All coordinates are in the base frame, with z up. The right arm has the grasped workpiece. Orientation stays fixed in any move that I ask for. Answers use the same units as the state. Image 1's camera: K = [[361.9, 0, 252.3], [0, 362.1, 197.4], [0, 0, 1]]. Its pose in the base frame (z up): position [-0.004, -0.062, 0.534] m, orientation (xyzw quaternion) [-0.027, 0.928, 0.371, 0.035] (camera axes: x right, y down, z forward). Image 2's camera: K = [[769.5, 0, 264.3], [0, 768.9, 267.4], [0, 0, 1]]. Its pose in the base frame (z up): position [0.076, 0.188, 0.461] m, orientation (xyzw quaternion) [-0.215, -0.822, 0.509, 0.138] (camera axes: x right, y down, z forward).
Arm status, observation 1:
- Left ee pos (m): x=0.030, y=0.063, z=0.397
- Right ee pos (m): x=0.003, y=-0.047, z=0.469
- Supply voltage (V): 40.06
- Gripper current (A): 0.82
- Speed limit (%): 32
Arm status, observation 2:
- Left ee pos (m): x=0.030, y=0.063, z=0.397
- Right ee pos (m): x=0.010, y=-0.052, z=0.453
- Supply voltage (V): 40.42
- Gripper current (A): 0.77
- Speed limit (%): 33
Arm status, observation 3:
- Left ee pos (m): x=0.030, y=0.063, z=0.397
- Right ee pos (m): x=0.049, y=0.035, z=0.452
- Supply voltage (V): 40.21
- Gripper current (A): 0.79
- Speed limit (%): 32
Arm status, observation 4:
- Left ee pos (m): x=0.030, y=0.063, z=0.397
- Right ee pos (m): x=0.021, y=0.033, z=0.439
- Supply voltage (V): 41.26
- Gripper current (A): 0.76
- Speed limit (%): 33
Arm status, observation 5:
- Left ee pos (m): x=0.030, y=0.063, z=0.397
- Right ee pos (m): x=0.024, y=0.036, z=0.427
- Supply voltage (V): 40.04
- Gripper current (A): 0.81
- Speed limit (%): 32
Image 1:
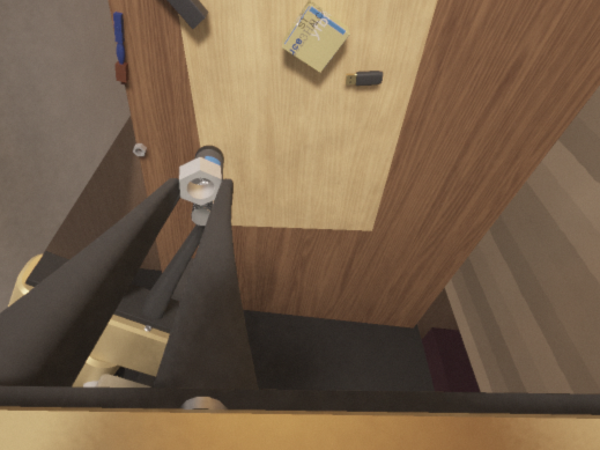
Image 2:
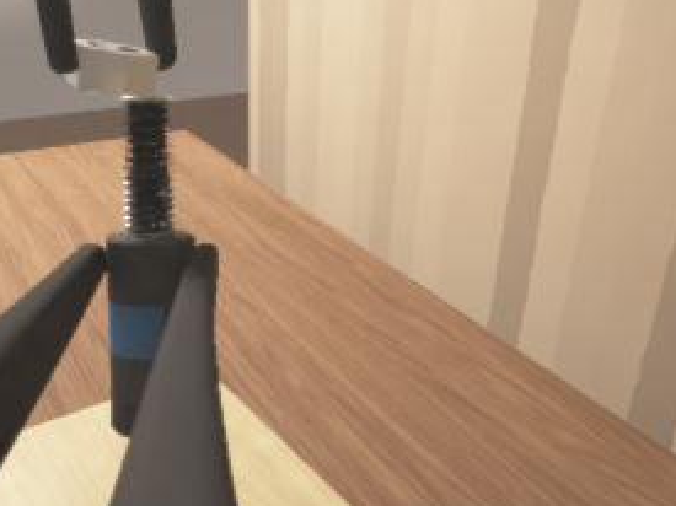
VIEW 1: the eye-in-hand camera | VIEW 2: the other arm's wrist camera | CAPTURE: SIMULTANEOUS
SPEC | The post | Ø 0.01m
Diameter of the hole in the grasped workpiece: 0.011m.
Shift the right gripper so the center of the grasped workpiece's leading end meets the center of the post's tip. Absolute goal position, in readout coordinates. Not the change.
x=0.024, y=0.058, z=0.430
